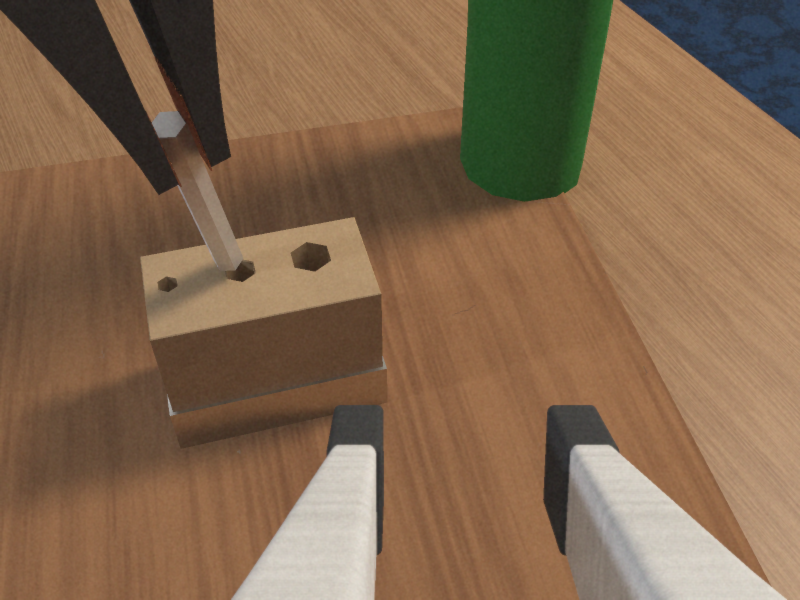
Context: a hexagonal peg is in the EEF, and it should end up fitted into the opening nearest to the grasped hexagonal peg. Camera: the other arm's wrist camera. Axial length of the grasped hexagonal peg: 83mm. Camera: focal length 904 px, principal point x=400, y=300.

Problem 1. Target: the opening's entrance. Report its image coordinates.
x=240, y=270
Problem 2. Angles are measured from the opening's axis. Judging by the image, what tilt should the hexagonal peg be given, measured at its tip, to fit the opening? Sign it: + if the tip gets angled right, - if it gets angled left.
-6°
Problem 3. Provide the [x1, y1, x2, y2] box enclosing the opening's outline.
[225, 259, 254, 280]
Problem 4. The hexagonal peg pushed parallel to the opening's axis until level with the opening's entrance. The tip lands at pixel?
x=230, y=268
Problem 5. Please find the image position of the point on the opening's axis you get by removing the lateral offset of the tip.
x=238, y=261
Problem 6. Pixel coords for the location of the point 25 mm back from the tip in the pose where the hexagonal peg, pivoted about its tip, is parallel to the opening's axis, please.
x=218, y=209
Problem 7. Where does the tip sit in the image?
x=228, y=259
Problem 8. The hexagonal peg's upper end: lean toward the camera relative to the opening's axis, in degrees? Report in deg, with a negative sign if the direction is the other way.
15
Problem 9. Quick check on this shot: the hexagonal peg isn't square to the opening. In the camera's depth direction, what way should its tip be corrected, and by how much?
Toward the camera, 15°
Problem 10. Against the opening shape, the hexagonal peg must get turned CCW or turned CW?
CW
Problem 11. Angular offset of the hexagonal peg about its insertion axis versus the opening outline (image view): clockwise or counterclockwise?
counterclockwise
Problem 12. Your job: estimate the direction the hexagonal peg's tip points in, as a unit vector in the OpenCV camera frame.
[0.04, 0.43, 0.90]
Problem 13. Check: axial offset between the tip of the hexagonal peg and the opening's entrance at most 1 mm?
no
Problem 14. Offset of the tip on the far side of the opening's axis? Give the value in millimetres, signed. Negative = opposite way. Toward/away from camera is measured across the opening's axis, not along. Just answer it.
1.8
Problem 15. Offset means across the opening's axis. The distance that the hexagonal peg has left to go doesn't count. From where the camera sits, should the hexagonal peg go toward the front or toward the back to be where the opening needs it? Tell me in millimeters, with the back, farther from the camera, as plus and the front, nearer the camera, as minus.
-1.8 mm
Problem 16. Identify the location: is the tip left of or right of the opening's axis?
left
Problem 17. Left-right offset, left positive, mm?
3.4 mm
